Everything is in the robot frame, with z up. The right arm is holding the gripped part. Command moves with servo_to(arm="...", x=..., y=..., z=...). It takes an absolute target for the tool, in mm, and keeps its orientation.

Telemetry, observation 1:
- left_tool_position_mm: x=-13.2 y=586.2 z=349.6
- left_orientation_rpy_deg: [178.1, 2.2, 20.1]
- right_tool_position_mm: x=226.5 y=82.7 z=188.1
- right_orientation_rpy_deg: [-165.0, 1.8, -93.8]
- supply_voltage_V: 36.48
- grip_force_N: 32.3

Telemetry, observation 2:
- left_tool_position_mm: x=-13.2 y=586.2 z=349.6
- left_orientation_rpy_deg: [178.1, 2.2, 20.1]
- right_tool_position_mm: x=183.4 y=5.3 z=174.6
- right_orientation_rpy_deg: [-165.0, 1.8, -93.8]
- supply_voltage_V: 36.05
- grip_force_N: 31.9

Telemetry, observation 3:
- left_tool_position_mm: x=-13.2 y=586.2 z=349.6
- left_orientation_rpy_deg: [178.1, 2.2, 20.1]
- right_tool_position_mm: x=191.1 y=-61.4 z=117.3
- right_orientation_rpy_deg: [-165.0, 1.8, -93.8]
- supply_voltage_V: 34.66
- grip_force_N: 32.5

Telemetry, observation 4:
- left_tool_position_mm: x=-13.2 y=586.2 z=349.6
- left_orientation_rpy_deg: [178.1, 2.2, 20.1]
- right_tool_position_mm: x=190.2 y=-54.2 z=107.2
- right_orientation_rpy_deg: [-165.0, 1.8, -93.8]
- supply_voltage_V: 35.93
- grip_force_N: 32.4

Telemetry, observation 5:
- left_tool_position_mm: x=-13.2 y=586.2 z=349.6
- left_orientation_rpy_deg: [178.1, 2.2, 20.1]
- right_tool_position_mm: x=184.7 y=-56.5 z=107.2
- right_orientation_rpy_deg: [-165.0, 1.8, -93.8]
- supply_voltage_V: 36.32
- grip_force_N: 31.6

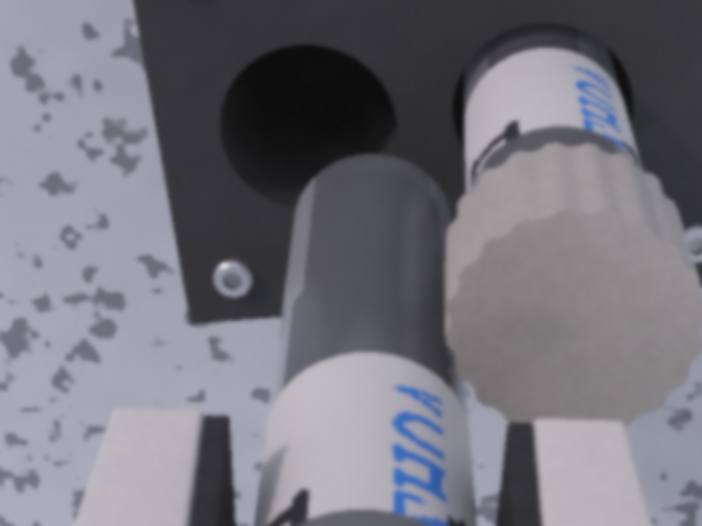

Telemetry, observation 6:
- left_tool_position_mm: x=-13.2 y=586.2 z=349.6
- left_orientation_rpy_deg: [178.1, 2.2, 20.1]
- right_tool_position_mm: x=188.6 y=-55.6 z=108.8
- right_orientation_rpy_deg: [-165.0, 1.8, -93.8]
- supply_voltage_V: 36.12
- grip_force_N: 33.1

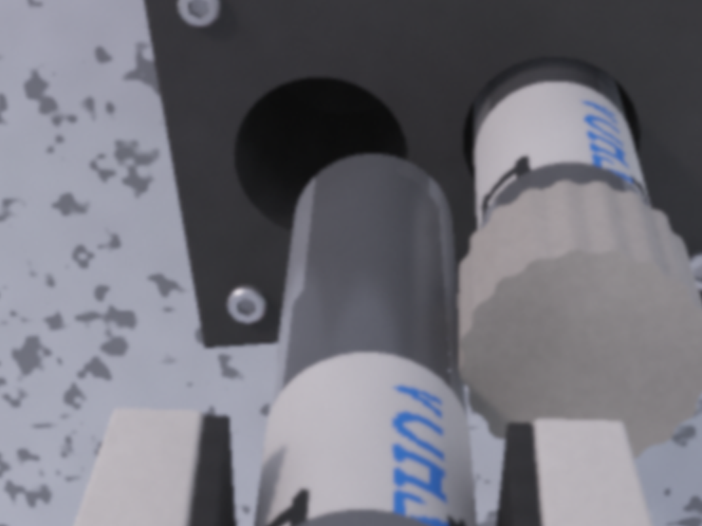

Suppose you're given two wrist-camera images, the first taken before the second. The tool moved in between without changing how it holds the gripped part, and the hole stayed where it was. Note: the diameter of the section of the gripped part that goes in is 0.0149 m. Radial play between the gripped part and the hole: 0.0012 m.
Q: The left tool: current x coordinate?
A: -13.2 mm
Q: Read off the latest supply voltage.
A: 36.12 V
